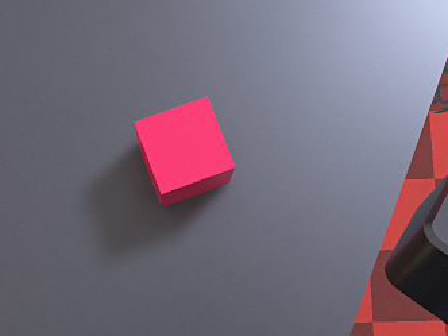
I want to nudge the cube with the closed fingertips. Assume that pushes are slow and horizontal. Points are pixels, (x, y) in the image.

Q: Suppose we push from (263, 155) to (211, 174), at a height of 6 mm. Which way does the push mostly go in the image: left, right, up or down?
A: left

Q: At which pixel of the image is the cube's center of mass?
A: (183, 153)

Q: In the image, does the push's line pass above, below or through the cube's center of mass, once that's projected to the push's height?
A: Below it

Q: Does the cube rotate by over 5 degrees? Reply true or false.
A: true
